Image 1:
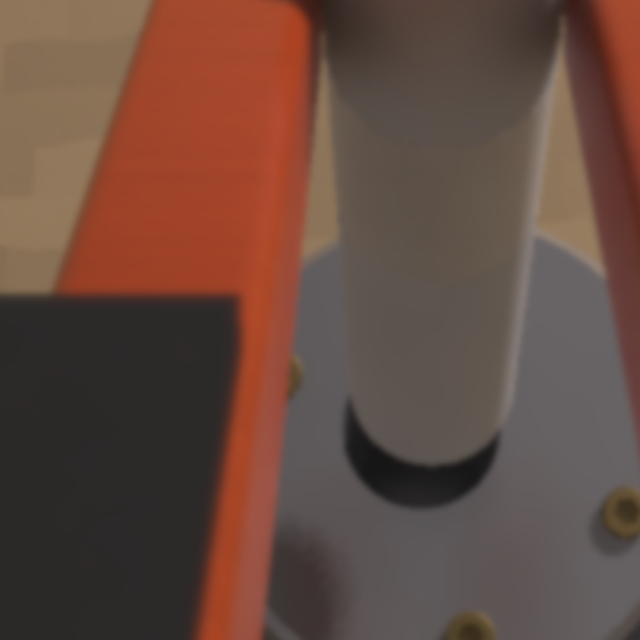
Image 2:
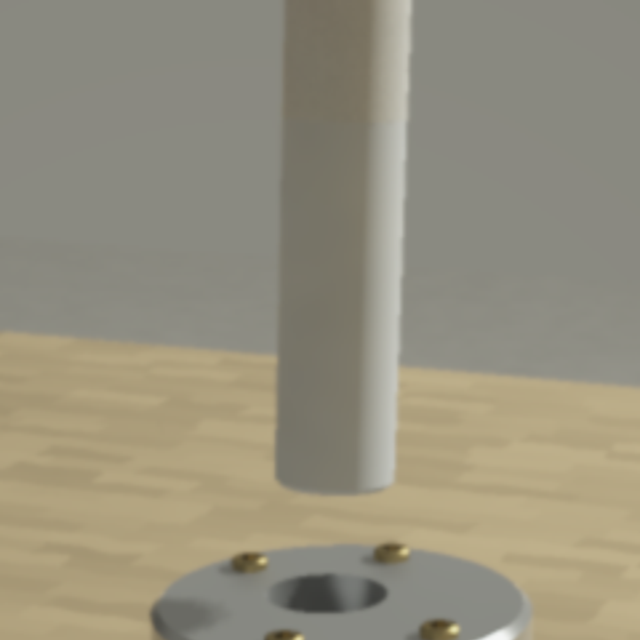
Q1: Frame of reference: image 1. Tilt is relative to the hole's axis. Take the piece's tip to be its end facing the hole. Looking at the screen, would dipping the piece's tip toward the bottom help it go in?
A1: No
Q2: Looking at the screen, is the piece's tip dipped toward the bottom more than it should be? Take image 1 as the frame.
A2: Yes
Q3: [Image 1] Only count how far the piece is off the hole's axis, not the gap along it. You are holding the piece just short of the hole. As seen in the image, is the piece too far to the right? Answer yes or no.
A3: Yes
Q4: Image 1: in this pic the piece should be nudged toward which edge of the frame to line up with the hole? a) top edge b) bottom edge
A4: b
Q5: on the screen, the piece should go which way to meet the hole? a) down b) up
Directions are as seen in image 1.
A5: a
